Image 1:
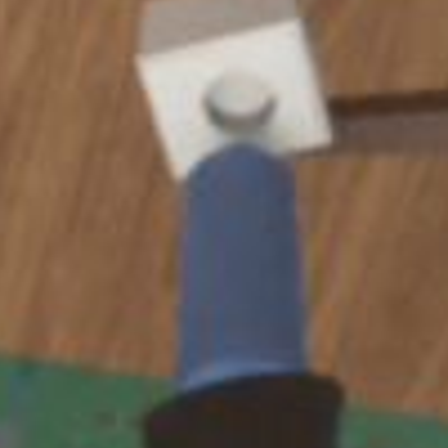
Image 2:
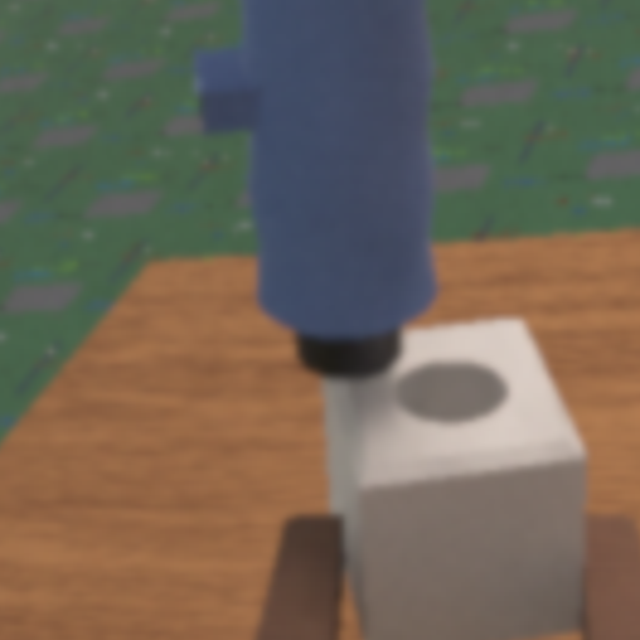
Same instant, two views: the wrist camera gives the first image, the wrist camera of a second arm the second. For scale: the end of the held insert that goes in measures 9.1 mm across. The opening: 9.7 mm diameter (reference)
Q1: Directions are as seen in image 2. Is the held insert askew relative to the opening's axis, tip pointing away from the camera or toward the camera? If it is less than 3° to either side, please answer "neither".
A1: neither
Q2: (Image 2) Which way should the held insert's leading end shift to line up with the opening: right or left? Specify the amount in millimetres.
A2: Right, 8 mm
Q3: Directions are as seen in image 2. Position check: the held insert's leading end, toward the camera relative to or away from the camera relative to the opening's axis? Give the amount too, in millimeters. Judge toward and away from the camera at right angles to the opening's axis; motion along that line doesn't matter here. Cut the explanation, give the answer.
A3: Away, 1 mm
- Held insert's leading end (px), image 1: (239, 172)
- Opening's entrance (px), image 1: (239, 103)
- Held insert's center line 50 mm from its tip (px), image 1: (241, 411)
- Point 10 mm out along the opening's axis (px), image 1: (240, 139)
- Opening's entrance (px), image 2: (451, 391)
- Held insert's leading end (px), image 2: (349, 353)
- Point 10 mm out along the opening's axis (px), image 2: (449, 288)
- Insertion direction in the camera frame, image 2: [0.01, 0.93, 0.36]
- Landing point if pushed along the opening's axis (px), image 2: (351, 388)
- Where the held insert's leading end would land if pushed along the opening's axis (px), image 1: (239, 159)
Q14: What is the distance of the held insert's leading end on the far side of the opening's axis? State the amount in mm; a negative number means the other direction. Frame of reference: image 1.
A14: 8
